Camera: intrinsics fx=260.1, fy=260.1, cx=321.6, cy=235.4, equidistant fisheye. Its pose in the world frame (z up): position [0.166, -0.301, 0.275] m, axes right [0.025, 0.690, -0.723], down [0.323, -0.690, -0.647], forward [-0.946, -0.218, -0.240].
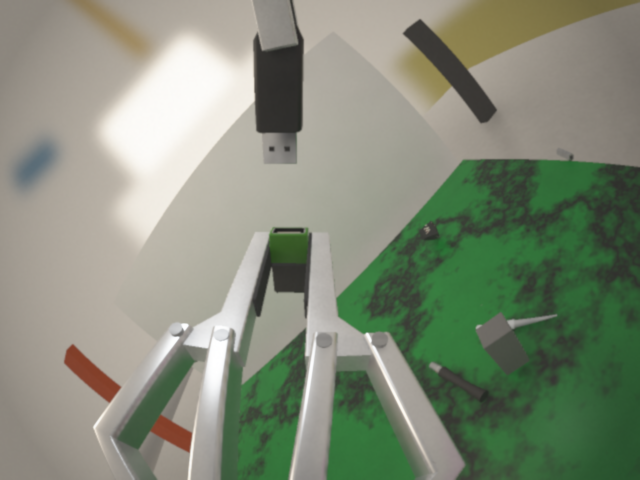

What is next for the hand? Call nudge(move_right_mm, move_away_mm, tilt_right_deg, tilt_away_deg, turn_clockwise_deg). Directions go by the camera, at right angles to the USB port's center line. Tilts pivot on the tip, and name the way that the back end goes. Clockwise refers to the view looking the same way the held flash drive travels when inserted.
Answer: nudge(1.9, 4.0, 0, 13, 0)

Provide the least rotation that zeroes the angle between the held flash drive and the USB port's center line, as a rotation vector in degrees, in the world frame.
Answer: [1, -9, 9]

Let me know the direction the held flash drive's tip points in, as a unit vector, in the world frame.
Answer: [-0.30, -0.71, -0.64]

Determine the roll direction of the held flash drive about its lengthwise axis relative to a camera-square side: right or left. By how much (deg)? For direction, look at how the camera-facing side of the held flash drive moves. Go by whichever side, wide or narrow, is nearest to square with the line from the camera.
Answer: Left, 9°

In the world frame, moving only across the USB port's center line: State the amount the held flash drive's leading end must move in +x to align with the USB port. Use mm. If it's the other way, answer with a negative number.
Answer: -4

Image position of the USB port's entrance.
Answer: (288, 230)

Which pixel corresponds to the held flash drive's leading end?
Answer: (280, 162)

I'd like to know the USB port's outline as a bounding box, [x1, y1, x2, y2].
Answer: [272, 228, 304, 233]

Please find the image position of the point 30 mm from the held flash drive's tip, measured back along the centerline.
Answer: (279, 78)

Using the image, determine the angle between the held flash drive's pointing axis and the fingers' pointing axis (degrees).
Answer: 11°

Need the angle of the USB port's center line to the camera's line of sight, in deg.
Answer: 67°

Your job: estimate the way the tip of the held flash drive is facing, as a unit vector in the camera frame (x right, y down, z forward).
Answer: [-0.03, 0.80, 0.59]

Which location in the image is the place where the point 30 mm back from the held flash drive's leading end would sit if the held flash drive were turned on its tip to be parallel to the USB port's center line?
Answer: (279, 79)

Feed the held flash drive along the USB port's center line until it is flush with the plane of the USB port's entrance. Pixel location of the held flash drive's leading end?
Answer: (284, 234)

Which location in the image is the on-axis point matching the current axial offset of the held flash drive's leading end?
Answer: (286, 160)
